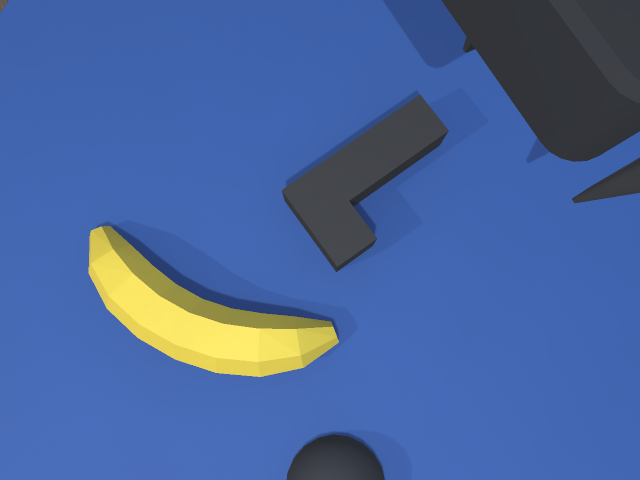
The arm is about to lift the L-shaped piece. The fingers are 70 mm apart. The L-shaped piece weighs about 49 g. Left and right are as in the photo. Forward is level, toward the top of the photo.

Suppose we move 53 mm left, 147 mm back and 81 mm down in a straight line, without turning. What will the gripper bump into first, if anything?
The table
